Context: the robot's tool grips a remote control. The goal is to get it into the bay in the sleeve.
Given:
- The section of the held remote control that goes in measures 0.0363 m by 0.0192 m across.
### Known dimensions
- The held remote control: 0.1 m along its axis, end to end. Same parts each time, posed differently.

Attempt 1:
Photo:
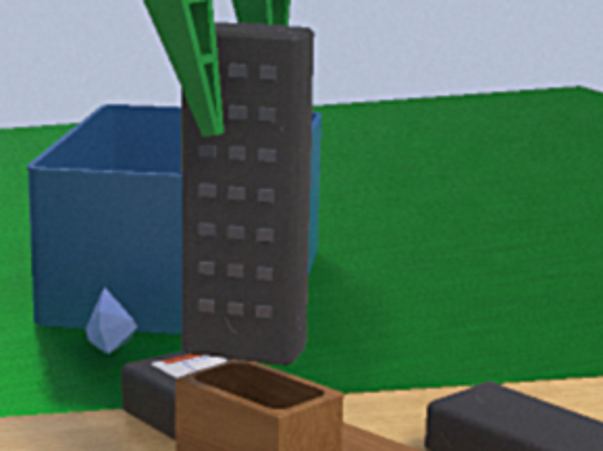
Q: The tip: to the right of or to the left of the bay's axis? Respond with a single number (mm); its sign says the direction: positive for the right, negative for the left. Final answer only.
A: -4.7
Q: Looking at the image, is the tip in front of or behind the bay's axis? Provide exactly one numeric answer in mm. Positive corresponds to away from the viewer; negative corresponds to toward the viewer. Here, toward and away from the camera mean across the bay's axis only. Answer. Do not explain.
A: 0.0
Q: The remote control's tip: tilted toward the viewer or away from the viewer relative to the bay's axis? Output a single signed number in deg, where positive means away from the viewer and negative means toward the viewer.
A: 0
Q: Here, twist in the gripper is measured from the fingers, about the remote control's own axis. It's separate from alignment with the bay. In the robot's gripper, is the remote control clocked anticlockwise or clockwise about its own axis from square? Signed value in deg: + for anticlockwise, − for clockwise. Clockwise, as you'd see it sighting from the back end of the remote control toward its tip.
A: 20
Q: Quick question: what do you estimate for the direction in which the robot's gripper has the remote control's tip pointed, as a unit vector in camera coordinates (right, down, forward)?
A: [-0.01, 0.93, 0.37]

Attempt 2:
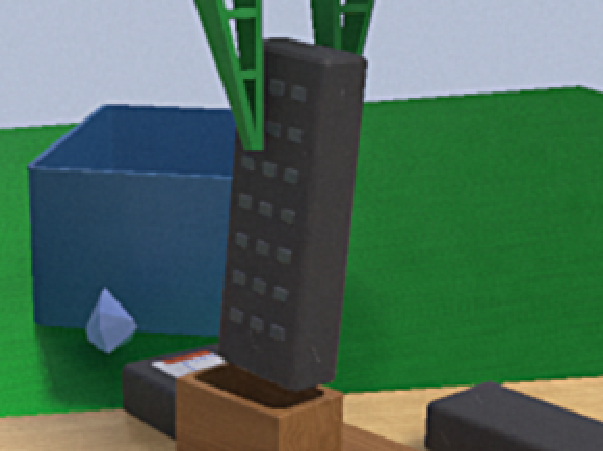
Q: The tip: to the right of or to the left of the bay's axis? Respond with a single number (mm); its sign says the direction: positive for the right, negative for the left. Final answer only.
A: 5.2
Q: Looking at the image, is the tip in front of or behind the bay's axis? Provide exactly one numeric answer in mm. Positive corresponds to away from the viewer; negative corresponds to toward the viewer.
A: -4.1
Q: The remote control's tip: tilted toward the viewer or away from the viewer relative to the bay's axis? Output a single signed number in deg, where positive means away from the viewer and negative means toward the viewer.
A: 0
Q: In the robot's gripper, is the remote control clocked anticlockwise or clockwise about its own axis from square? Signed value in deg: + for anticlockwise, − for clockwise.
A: 15
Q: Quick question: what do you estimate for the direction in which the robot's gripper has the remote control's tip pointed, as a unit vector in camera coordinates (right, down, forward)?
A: [-0.08, 0.93, 0.37]

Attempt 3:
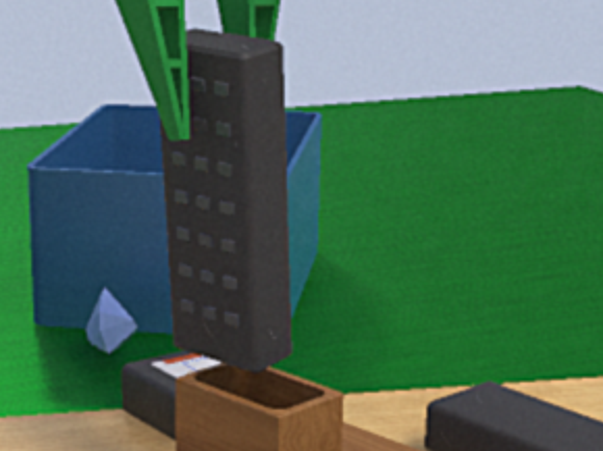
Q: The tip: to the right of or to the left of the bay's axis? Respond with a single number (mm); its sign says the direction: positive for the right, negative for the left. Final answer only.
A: -8.5
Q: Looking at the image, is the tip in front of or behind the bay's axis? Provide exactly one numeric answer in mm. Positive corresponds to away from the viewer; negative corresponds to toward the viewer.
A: 8.9
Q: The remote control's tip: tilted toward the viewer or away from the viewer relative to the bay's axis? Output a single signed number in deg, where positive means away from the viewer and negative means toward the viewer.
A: 5
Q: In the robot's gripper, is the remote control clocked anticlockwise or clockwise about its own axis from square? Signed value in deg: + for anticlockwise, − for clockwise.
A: 6
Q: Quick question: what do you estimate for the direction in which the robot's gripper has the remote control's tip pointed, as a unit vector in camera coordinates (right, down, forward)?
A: [0.03, 0.90, 0.44]

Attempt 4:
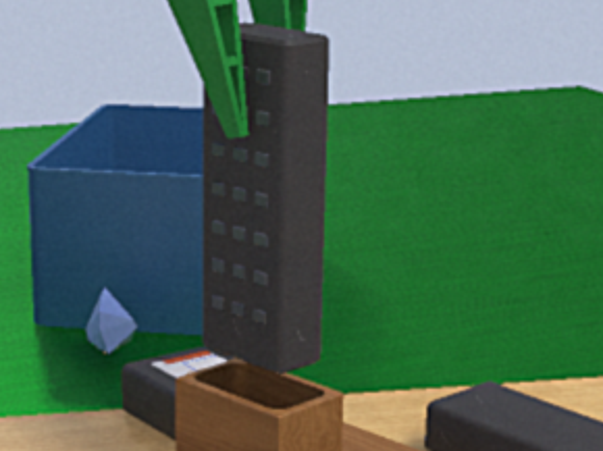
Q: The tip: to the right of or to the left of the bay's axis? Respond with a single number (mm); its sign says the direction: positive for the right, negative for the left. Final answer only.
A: 0.6
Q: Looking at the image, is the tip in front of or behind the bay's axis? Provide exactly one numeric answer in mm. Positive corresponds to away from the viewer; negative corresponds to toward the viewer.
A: -0.4
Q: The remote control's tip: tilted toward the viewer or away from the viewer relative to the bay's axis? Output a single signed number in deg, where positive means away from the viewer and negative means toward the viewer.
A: 0
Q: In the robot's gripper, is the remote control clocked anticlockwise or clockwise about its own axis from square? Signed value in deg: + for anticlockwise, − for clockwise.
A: -10
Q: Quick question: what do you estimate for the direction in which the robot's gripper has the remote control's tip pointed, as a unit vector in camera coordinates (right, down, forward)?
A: [-0.01, 0.93, 0.37]
